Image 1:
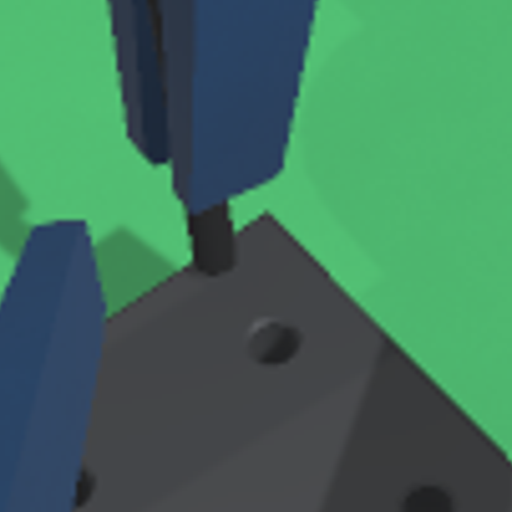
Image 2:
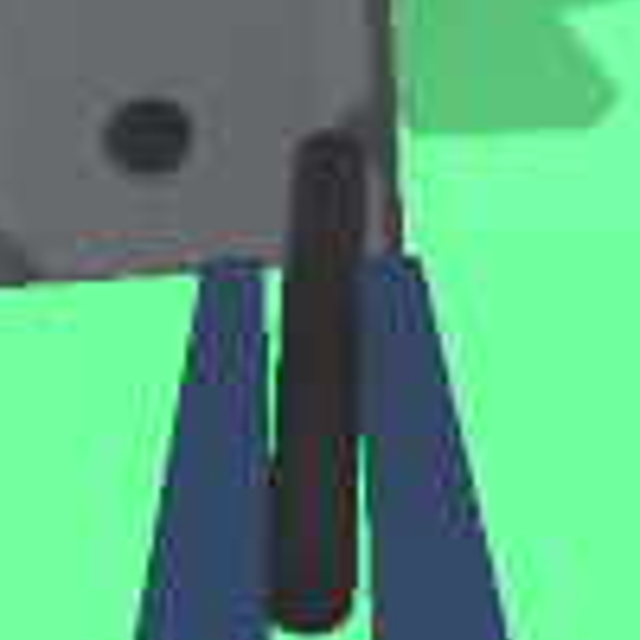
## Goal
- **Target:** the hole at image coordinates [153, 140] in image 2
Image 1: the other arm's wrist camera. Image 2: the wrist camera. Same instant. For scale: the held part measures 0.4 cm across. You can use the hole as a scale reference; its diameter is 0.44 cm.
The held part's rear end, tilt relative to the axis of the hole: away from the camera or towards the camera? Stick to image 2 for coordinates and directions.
away

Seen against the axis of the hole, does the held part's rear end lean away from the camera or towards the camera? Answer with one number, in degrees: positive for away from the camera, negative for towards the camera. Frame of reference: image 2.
2

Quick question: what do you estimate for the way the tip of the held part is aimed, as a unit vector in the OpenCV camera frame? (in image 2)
[0.01, -0.56, 0.83]

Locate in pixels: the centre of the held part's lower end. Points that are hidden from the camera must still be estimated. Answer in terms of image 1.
(215, 257)

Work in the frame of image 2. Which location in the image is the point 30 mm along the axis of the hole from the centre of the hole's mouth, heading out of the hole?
(120, 453)

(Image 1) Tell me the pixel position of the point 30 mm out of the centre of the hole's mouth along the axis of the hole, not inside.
(227, 139)

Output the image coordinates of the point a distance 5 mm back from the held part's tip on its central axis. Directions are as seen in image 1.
(209, 225)

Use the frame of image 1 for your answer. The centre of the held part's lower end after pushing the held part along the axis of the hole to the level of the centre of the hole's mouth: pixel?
(219, 273)

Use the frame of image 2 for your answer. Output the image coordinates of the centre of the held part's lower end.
(329, 163)

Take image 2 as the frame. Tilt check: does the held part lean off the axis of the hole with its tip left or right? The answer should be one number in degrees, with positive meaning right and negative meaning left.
1

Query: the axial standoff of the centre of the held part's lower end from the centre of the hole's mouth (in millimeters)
2.6

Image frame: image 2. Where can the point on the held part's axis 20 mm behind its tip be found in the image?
(319, 379)

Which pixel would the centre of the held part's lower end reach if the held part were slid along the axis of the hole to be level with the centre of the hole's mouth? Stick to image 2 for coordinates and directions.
(329, 140)

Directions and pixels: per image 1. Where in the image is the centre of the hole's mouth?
(272, 341)

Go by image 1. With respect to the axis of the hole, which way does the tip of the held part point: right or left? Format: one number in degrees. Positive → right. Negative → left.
-3
